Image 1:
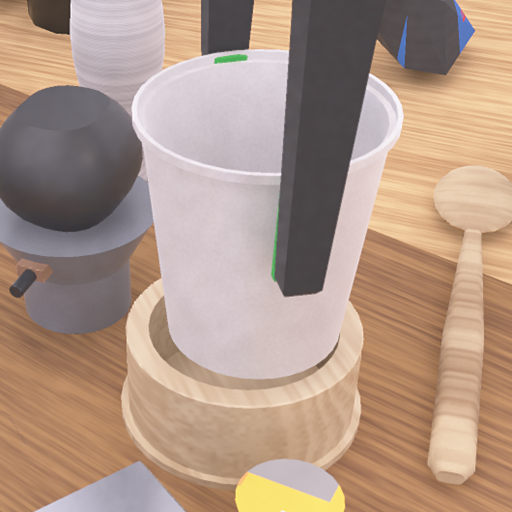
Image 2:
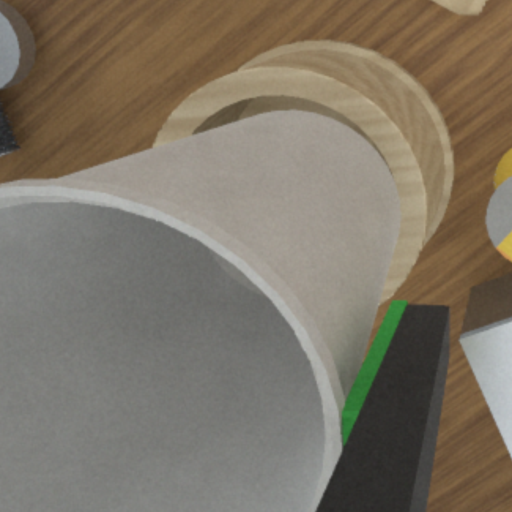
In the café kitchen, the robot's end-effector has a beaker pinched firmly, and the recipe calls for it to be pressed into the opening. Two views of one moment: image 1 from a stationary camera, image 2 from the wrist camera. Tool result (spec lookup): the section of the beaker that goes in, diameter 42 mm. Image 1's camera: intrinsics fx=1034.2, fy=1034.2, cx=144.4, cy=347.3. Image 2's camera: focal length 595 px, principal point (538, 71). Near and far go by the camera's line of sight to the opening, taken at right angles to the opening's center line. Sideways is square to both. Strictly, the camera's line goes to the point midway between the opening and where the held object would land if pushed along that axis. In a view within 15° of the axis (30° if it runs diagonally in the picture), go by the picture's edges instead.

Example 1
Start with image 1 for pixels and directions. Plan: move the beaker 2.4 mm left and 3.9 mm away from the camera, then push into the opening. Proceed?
Yes. It's already straight, so go ahead.
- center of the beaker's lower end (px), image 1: (253, 322)
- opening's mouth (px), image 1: (243, 325)
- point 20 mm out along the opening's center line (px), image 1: (247, 260)
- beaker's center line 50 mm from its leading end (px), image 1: (264, 140)
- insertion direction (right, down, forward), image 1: [0.02, 0.77, 0.64]
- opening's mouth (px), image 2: (285, 206)
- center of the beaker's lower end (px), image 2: (297, 210)
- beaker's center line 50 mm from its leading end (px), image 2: (129, 384)
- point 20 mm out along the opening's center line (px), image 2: (237, 252)
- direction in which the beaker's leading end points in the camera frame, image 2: [0.00, -0.18, 0.98]
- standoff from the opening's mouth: 4.3 mm
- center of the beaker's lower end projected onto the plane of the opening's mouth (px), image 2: (305, 202)
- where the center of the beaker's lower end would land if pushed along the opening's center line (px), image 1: (252, 335)
